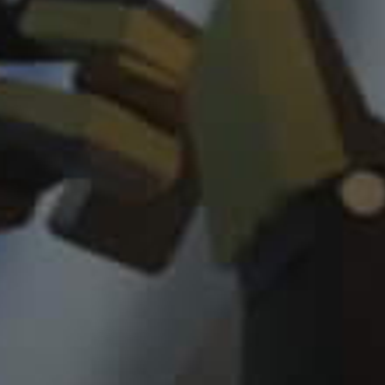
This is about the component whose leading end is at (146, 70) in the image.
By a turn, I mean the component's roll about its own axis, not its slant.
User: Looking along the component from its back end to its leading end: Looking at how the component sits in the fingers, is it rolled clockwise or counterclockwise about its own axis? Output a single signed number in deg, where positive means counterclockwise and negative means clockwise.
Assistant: 7
